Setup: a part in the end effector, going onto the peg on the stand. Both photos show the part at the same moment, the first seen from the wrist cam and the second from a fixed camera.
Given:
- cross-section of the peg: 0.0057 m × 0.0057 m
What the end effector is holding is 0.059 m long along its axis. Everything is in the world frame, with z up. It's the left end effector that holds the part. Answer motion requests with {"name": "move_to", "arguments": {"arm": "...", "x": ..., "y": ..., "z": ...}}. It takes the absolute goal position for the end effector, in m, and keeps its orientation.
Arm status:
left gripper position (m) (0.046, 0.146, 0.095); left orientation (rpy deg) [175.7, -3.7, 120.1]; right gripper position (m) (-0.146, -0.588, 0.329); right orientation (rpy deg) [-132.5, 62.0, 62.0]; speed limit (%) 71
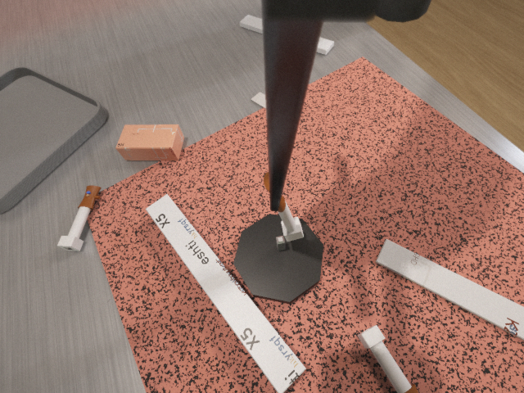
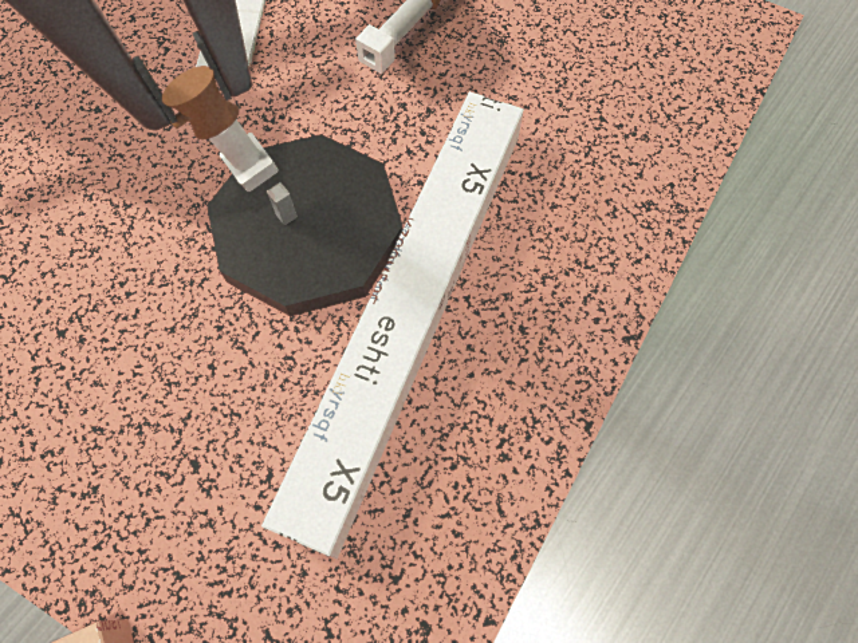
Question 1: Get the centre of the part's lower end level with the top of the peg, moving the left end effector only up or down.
{"name": "move_to", "arguments": {"arm": "left", "x": 0.046, "y": 0.146, "z": 0.092}}
